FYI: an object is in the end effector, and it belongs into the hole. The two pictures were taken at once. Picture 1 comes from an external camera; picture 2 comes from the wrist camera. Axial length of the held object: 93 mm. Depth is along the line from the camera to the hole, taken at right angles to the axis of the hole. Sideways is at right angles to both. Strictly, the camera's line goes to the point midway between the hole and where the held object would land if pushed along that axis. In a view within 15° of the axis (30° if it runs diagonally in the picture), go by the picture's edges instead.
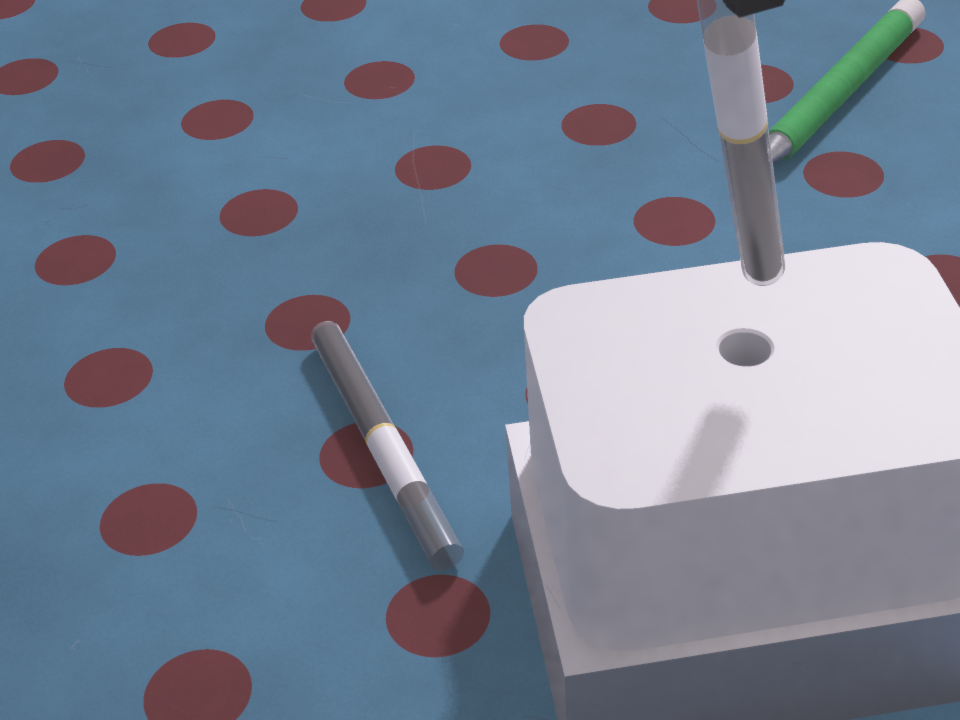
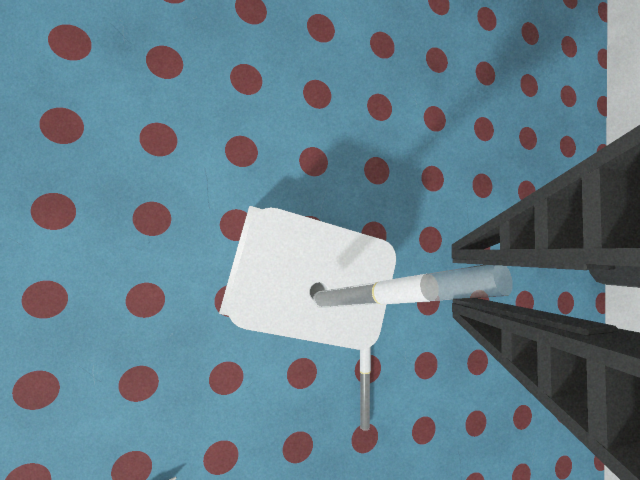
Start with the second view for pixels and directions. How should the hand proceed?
Tilt the object's tail end 18° down in the image and 8° towards the camera, pivoting on its tip. Move the object 3.5 mm up in the image and 2.8 mm away from the camera. Then slide it straight in.
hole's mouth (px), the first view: (745, 347)
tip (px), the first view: (763, 269)
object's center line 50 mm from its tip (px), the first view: (740, 111)
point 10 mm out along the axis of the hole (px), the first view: (747, 310)
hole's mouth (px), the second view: (319, 291)
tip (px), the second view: (319, 299)
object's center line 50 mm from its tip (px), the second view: (387, 292)
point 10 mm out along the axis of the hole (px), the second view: (323, 294)
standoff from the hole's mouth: 17.8 mm
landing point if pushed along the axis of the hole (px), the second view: (312, 294)
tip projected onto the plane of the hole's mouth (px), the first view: (758, 336)
